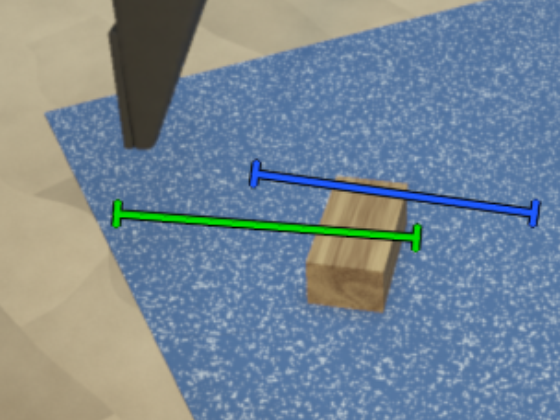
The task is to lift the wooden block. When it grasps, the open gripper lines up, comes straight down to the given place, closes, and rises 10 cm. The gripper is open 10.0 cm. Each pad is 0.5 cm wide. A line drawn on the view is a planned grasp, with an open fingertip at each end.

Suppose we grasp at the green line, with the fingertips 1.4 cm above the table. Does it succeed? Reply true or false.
true
